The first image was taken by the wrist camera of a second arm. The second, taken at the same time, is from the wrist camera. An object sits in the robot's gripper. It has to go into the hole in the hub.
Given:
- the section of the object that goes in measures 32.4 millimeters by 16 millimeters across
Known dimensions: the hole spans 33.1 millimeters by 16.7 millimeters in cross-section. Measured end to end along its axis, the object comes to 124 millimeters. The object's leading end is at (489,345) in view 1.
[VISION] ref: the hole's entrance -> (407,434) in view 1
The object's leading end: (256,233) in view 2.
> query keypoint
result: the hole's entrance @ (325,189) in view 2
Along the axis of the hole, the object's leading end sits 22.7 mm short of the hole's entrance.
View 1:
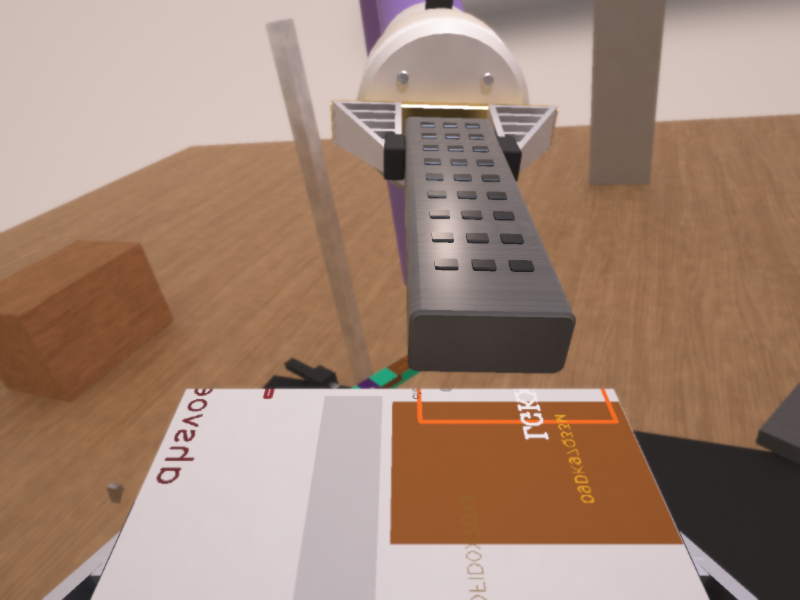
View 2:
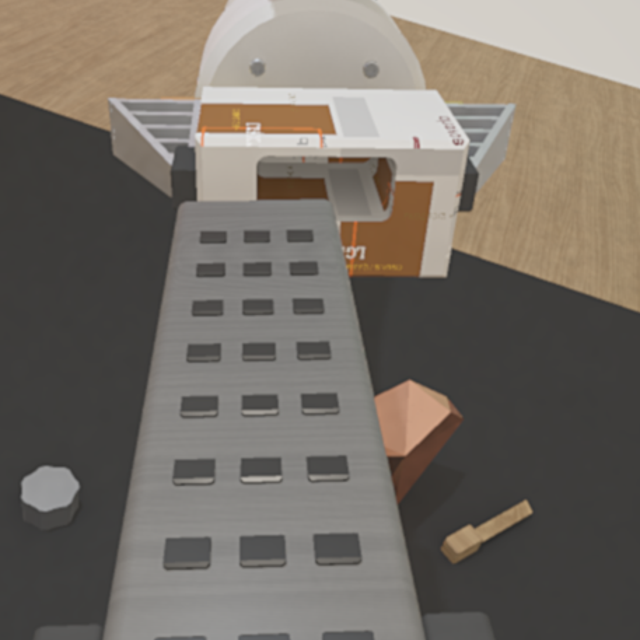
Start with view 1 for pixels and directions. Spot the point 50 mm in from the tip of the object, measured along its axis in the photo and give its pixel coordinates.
(465,227)
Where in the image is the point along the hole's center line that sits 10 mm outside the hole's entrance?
(407,391)
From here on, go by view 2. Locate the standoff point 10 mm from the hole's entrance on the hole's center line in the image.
(329,207)
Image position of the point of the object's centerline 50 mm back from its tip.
(259,382)
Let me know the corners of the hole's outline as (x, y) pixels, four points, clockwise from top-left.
(256,155), (398,157), (390,221), (255,220)
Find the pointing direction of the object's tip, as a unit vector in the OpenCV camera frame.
[-0.04, -0.56, 0.83]
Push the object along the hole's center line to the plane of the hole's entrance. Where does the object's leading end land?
(255,188)
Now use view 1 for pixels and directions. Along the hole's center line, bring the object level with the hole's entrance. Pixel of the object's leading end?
(508,434)
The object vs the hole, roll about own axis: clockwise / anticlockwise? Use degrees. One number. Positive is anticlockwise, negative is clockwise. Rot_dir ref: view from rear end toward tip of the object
1
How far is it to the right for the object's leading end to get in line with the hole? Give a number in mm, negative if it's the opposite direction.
-16.4
